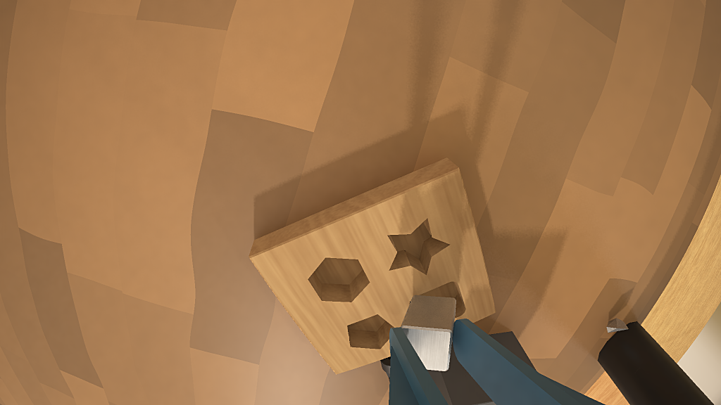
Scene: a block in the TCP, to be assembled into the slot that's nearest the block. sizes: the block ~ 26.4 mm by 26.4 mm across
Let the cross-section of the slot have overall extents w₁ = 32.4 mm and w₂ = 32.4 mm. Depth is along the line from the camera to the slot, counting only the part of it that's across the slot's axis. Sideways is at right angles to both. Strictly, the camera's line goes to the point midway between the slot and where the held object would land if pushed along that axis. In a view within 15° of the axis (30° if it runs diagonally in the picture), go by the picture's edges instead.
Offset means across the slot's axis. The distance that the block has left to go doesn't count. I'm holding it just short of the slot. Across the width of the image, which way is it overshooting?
To the left.
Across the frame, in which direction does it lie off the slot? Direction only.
left
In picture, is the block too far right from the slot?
No
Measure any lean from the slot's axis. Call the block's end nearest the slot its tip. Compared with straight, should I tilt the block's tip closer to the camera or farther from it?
Closer to the camera.
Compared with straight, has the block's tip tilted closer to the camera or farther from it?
Farther from the camera.
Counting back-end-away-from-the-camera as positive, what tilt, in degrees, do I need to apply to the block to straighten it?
22 degrees
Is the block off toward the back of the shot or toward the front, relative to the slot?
Toward the front
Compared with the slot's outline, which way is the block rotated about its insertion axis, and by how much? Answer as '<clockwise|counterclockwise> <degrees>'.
clockwise 20
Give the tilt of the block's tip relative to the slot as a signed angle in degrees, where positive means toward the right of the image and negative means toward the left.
+16°
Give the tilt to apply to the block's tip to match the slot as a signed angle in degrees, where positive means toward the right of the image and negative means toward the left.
-16°
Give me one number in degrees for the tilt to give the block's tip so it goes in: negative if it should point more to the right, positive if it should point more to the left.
+16°
